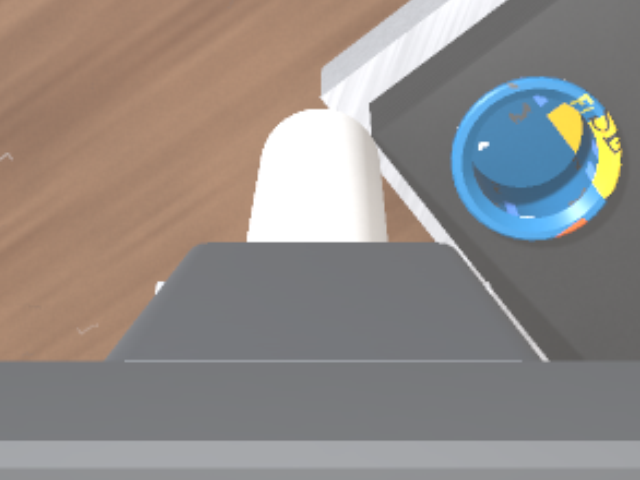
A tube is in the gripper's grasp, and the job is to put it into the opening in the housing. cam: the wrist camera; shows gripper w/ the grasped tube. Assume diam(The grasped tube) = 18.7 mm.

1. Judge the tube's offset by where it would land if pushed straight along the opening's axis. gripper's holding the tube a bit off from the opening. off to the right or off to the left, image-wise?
to the left
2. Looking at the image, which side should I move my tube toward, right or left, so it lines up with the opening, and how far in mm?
Right, 33 mm
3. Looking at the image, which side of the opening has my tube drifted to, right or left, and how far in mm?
Left, 33 mm
